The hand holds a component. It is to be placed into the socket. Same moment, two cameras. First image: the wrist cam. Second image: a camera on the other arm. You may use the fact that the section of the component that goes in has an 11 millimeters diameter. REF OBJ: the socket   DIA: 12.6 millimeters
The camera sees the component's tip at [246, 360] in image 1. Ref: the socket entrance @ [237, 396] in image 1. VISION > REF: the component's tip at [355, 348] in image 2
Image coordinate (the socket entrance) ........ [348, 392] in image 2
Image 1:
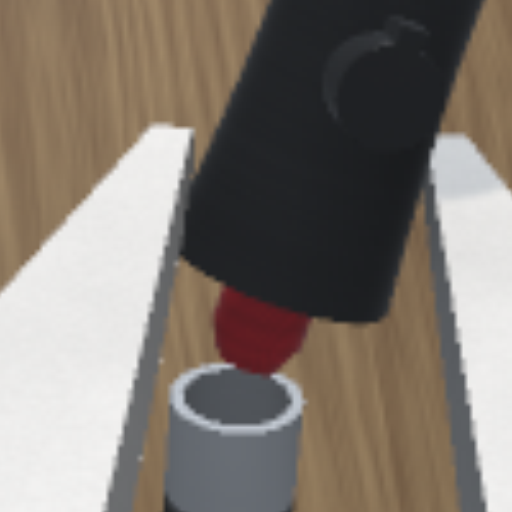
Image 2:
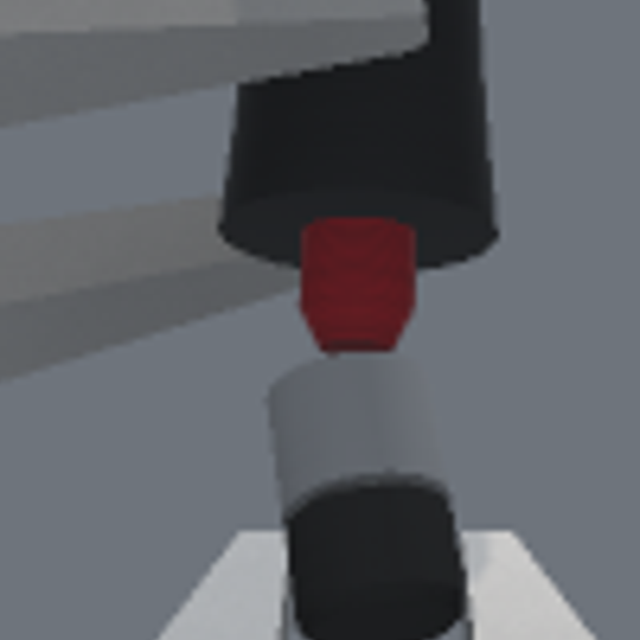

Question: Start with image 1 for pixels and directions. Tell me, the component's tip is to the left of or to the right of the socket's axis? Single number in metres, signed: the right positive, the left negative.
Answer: 0.001

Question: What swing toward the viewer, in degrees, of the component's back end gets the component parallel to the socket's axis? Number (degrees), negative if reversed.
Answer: 10

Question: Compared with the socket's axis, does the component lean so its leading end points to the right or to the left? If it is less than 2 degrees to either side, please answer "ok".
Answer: Left

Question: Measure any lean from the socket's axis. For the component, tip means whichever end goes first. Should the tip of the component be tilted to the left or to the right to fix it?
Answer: The tip should be tilted to the right.
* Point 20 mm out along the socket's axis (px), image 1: [249, 240]
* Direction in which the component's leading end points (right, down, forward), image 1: [-0.33, 0.93, 0.16]
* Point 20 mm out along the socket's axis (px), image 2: [321, 215]
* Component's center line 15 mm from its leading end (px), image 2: [359, 197]
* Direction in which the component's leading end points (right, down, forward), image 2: [-0.02, 0.98, -0.20]
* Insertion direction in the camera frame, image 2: [0.14, 0.89, -0.44]
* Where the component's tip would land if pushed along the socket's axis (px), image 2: [361, 386]
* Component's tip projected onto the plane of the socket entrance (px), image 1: [243, 391]

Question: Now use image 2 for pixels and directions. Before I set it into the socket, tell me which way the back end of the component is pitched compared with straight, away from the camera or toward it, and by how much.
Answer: Toward the camera by 15°

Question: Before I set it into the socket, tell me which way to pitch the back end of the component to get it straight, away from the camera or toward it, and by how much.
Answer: Away from the camera by 15°
